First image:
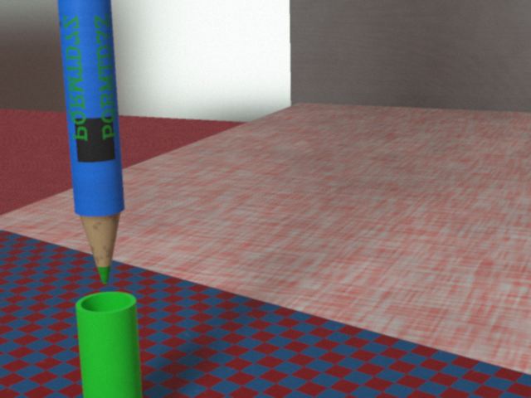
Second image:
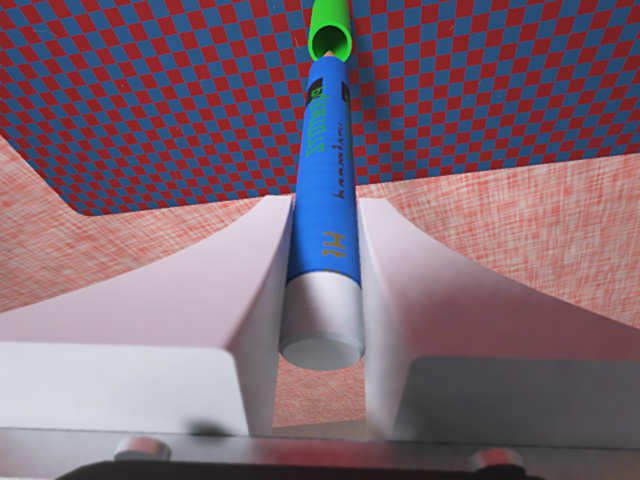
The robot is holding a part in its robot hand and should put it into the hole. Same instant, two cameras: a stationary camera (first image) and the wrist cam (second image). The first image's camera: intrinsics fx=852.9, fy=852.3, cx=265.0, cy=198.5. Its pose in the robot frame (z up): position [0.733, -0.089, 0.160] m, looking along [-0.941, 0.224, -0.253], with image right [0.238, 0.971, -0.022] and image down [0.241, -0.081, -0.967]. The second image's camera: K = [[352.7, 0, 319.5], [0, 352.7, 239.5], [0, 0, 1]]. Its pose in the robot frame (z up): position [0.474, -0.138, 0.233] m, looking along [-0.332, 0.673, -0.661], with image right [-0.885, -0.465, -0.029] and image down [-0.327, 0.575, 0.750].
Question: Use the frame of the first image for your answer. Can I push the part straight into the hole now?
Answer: Yes. It's lined up and straight, so guide it straight in.
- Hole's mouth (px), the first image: [106, 302]
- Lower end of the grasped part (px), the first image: [105, 282]
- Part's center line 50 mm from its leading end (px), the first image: [94, 142]
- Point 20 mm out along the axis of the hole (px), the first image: [102, 248]
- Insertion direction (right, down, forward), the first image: [0.02, 0.97, 0.25]
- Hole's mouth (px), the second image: [329, 45]
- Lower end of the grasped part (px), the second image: [329, 51]
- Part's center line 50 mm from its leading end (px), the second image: [328, 104]
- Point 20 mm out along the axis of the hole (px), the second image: [329, 62]
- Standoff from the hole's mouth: 7.4 mm
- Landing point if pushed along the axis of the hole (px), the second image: [329, 45]
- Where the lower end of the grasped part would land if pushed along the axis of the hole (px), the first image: [106, 302]
